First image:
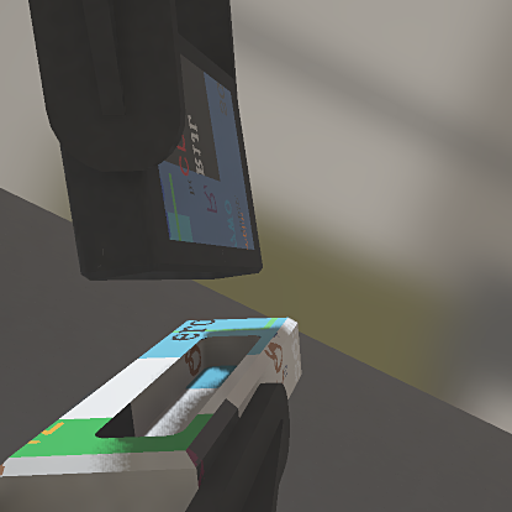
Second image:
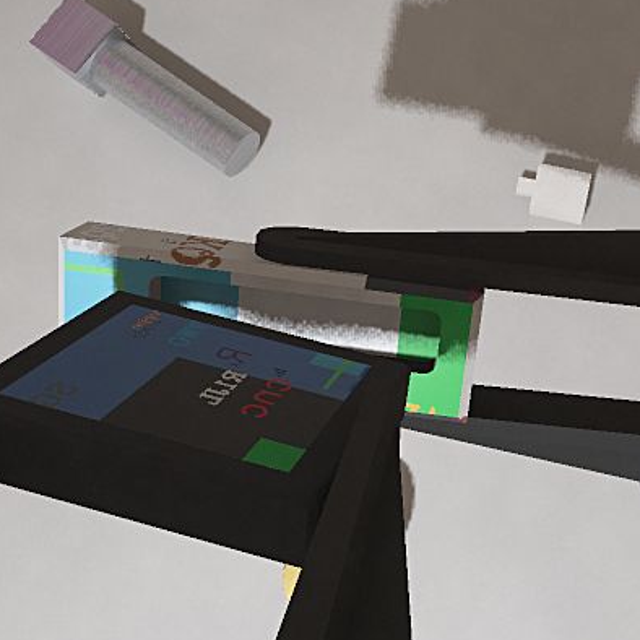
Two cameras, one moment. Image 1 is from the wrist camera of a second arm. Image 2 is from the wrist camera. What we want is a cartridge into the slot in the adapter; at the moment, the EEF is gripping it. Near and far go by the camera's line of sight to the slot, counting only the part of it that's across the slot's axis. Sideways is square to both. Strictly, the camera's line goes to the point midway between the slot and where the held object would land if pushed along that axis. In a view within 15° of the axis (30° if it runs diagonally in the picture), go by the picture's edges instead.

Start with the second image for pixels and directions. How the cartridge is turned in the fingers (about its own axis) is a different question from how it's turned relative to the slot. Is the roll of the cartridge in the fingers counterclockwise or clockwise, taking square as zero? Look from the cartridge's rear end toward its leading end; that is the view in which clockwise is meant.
Clockwise
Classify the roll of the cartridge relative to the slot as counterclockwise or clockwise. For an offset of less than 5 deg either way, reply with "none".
none
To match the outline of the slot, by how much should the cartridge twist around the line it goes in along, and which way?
Anticlockwise, 2.7°.
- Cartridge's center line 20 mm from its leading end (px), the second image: (206, 404)
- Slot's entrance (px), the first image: (193, 376)
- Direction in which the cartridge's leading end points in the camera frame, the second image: [0.18, -0.37, 0.91]
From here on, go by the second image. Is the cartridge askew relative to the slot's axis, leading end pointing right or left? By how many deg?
Right, 11.9 deg
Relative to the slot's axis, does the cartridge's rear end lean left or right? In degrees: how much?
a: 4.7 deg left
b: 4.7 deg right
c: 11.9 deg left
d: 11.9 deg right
c
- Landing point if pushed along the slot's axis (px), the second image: (283, 320)
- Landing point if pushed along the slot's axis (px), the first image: (201, 372)
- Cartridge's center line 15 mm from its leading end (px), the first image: (178, 197)
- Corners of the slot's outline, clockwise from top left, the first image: (88, 438), (203, 336), (263, 334), (180, 435)
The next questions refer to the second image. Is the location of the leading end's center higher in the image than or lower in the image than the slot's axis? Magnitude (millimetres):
Higher, 1.0 mm
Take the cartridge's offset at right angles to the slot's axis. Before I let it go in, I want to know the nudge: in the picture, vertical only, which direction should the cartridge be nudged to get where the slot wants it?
Down
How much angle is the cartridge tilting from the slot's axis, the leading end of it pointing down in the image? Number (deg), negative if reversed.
-4.6
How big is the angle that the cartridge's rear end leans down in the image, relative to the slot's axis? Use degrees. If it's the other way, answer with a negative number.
4.6
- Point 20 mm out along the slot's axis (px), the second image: (272, 360)
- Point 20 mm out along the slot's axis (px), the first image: (182, 274)
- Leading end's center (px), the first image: (190, 276)
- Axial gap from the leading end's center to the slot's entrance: 19.3 mm
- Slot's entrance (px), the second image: (294, 325)
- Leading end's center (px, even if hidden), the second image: (260, 354)
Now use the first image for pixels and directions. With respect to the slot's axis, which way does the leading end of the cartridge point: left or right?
Right
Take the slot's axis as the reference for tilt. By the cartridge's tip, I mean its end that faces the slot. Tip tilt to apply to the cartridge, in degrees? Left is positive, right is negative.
+2.4°
